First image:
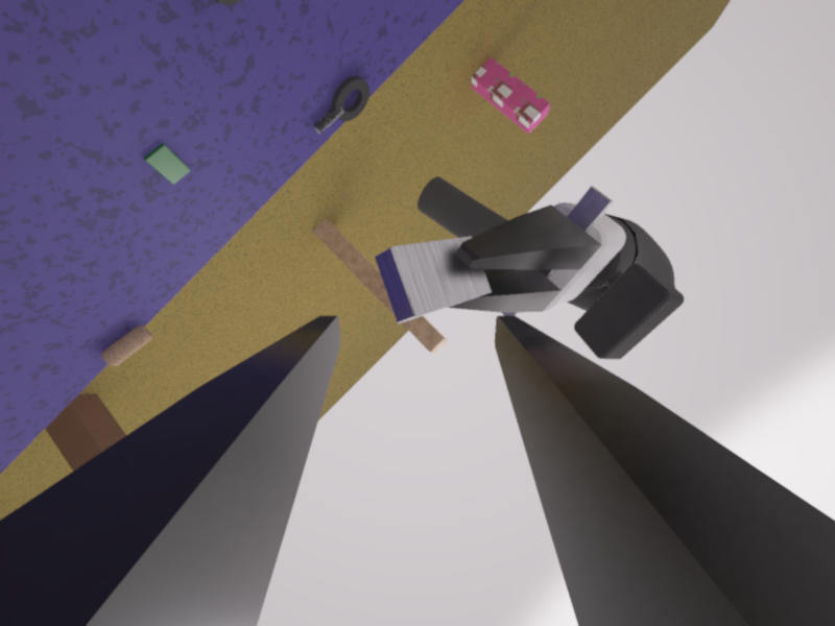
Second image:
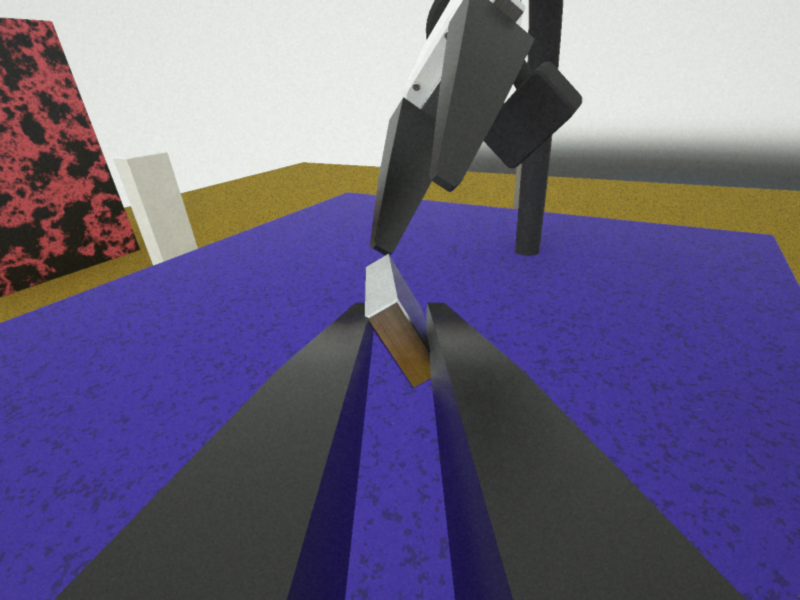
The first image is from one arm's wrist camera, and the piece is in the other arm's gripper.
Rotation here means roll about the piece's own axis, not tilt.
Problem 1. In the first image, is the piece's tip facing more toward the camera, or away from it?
toward
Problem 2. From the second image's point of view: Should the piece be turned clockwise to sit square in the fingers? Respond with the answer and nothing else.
yes
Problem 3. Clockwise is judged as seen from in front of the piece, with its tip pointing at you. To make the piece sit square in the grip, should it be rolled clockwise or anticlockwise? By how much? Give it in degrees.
anticlockwise, 30°
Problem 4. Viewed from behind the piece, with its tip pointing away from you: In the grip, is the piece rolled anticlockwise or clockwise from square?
anticlockwise
